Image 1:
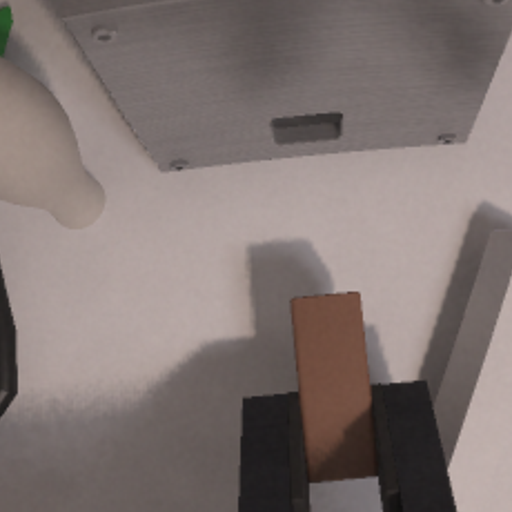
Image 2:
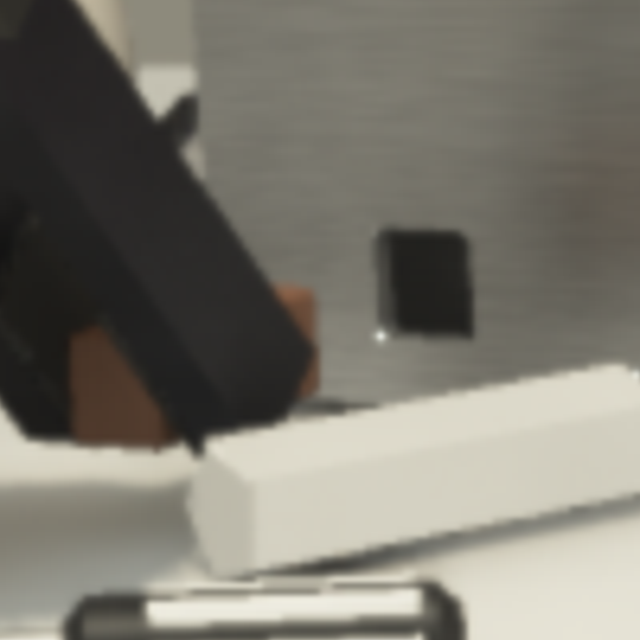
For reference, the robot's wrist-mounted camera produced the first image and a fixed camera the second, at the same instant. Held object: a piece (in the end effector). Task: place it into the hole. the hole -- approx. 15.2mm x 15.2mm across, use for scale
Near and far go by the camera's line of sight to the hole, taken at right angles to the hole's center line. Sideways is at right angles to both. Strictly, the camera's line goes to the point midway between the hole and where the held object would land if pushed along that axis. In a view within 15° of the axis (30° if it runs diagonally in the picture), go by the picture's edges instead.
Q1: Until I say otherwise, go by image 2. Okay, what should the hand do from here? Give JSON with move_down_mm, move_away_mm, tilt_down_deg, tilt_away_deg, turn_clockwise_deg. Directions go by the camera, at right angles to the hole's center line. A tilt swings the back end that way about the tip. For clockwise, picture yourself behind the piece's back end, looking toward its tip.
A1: {"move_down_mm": 0.1, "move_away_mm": 0.4, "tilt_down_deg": 0, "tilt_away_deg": 0, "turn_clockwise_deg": 0}
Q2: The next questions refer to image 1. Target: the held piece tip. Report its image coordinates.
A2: (325, 300)
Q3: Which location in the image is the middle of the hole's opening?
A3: (307, 129)
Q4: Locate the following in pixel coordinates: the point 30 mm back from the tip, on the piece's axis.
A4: (340, 446)
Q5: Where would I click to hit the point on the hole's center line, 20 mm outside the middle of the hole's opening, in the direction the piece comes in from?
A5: (315, 217)
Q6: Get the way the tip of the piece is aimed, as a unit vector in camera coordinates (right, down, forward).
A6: [-0.10, -0.99, 0.06]
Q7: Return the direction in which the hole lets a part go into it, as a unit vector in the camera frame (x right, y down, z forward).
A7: [-0.10, -0.99, 0.06]
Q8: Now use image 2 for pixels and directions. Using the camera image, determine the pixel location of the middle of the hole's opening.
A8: (422, 286)
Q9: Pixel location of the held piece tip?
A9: (274, 337)
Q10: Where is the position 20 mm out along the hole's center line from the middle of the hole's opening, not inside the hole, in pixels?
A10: (345, 313)
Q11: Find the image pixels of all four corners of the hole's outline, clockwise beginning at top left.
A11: (372, 227), (467, 233), (474, 345), (378, 338)
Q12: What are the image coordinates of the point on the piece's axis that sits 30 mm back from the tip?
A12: (144, 383)
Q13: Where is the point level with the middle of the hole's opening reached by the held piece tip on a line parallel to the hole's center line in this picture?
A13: (424, 284)
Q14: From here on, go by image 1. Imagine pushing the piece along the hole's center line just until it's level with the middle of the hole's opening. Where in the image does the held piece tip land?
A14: (308, 128)
